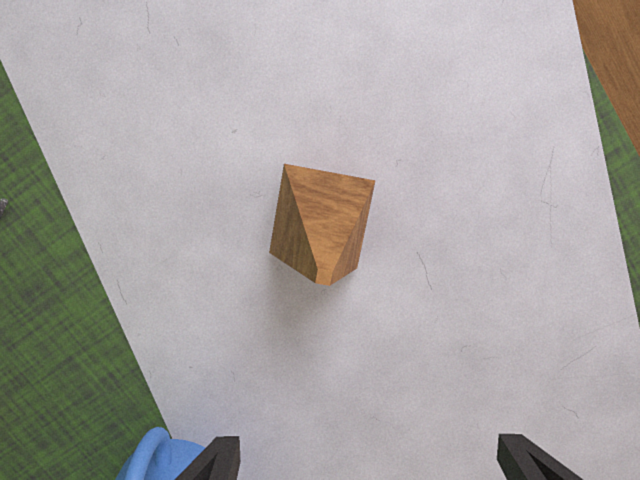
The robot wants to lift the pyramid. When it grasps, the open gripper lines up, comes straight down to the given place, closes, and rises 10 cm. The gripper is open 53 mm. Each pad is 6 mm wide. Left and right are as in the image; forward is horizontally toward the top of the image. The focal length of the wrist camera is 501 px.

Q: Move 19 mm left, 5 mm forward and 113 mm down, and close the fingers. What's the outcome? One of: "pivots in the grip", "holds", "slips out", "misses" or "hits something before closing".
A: holds
